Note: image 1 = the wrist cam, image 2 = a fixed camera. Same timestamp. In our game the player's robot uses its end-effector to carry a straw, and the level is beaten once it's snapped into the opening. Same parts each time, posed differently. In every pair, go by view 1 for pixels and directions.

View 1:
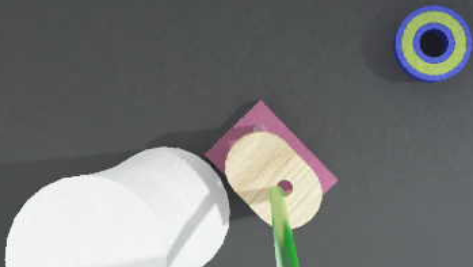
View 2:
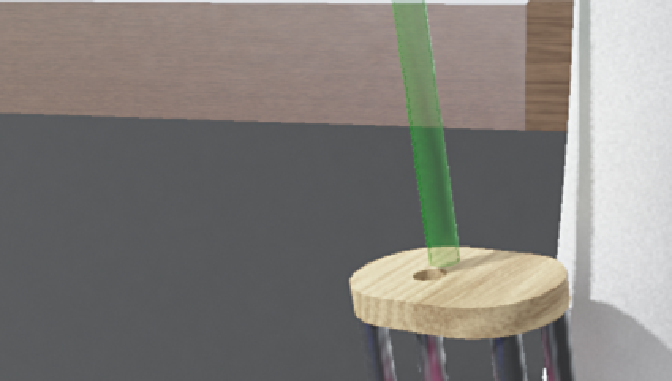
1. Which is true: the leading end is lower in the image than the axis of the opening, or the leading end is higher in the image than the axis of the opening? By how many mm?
Lower, 2 mm
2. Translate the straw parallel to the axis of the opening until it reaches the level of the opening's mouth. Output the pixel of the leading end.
[276, 192]
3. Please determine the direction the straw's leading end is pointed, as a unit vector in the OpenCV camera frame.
[-0.01, -0.06, 1.00]

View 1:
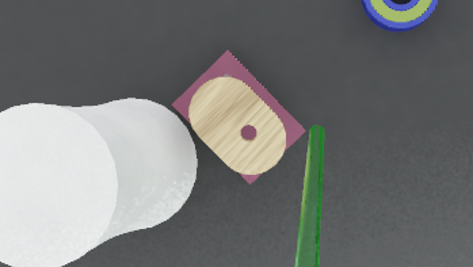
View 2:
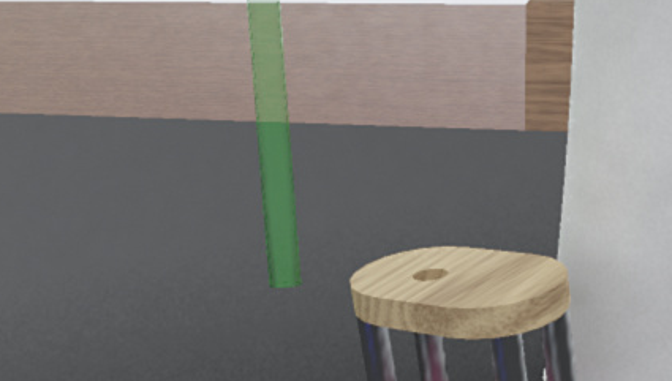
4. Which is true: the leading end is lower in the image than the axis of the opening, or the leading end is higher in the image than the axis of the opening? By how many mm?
Higher, 1 mm
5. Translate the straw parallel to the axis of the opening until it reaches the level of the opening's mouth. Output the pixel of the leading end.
[316, 131]
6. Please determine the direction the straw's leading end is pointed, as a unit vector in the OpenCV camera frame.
[0.08, -0.22, 0.97]
